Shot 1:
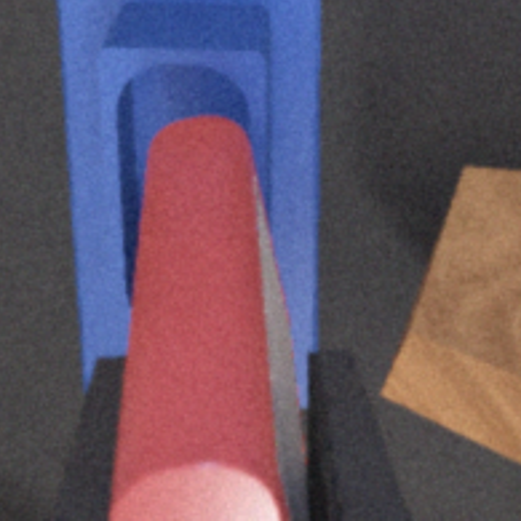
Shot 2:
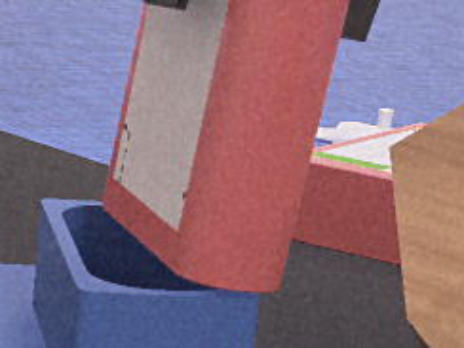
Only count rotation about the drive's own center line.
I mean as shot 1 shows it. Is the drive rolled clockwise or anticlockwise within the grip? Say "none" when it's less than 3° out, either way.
anticlockwise
